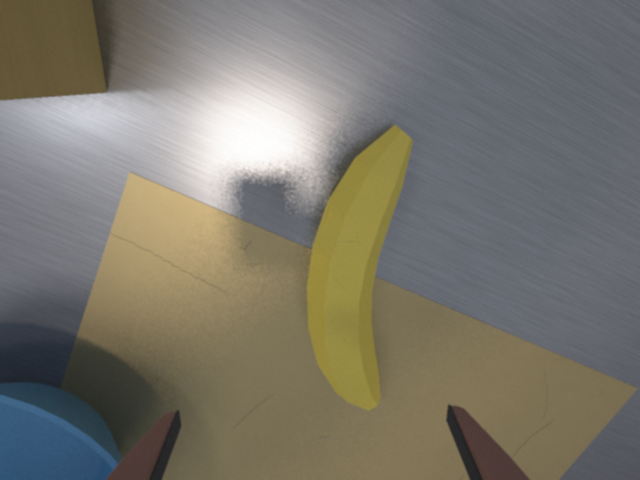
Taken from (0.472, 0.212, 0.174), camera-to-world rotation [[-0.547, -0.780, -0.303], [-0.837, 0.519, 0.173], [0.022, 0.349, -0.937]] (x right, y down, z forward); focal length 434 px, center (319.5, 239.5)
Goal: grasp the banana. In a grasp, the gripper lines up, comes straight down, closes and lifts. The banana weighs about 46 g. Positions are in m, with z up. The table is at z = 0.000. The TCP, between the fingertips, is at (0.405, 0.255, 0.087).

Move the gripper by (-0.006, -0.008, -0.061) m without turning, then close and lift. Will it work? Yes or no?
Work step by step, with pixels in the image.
Open fingertips: (251, 302) and (426, 299)
Their height above the table: 0.026 m
Way in: clear.
Between the pads: nothing. They close 0.003 m short of it.
Answer: No

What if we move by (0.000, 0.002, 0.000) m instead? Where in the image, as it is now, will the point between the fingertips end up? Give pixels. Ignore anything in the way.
(308, 418)

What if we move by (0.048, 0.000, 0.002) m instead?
(191, 273)

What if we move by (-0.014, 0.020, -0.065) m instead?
(290, 345)

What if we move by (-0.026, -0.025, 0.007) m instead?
(460, 460)
